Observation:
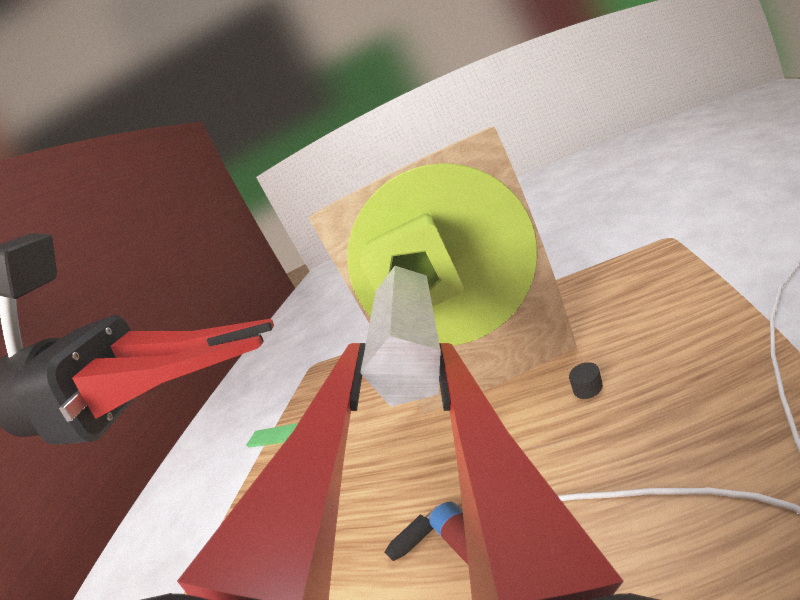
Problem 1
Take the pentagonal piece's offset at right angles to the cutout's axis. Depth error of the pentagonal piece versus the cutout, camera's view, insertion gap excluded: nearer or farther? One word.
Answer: farther
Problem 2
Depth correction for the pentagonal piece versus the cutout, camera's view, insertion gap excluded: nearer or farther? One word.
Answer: nearer
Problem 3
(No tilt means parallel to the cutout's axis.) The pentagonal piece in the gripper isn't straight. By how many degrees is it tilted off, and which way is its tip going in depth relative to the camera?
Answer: 2°, tip away from the camera
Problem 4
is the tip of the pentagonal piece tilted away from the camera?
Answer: yes
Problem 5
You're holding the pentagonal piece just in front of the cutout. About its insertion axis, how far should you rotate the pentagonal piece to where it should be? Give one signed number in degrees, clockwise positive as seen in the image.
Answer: -26°
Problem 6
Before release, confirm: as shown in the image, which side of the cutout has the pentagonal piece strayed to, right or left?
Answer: Left
